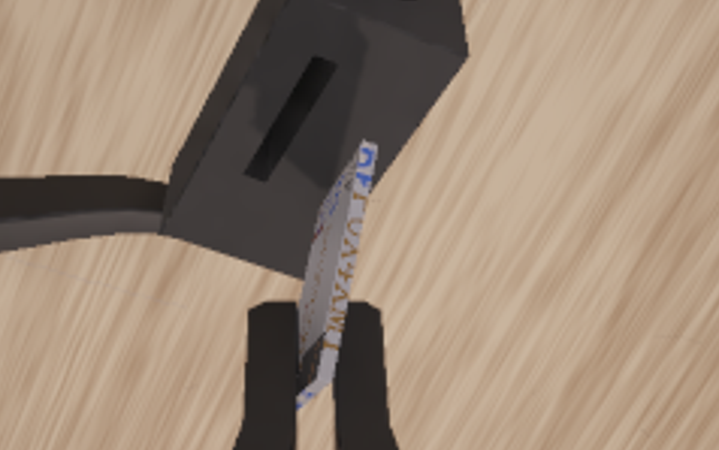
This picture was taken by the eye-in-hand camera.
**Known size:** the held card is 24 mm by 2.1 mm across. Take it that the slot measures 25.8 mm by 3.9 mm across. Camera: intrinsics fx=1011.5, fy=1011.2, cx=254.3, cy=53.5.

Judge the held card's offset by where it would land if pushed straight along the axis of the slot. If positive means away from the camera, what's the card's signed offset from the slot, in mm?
+4 mm

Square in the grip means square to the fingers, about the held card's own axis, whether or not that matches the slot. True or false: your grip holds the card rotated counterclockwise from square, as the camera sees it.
False

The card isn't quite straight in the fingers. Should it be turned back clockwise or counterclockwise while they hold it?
It should be turned back counterclockwise, 14 degrees.

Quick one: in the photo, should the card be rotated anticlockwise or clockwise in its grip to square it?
It should be rotated anticlockwise in its grip.

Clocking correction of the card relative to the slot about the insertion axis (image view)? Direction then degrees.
CW 9 deg

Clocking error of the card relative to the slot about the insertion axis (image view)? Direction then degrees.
CCW 9 deg

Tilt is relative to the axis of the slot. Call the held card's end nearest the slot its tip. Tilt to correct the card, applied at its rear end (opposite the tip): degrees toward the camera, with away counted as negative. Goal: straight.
19°

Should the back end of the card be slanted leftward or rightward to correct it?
It should be slanted rightward.

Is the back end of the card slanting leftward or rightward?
It slants leftward.

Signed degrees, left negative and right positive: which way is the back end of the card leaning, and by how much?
-10°

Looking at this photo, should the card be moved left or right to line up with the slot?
It should be moved left.

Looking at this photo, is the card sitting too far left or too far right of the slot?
It's sitting too far right.

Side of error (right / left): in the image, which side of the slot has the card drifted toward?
Right
